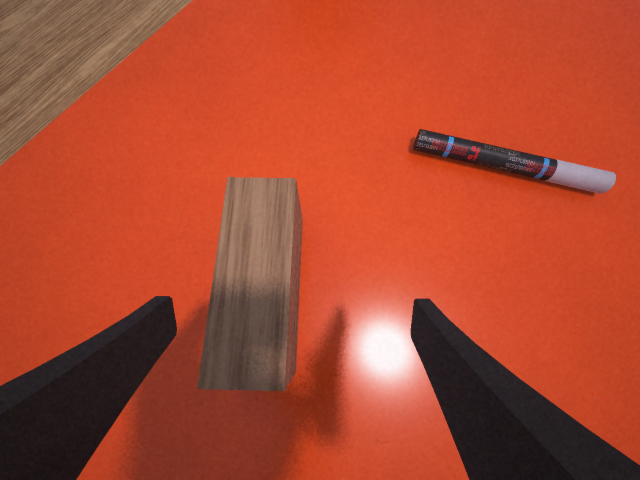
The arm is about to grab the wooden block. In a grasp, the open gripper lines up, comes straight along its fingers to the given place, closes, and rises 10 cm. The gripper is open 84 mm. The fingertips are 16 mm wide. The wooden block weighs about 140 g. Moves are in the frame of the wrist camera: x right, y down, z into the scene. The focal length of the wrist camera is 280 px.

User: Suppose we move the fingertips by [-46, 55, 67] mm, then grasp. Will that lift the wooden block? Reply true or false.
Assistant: false

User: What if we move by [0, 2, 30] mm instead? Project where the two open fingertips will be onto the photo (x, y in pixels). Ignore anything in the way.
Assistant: [208, 301] and [390, 303]

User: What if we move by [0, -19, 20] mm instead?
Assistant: [198, 257] and [396, 258]

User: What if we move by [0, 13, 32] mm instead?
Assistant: [210, 323] and [389, 325]

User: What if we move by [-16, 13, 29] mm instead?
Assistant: [172, 326] and [355, 328]

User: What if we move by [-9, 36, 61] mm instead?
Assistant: [214, 349] and [360, 350]

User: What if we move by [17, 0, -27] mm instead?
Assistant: [187, 341] and [512, 344]

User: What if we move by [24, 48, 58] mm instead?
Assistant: [271, 372] and [421, 374]

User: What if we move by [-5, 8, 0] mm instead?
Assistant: [161, 337] and [398, 340]
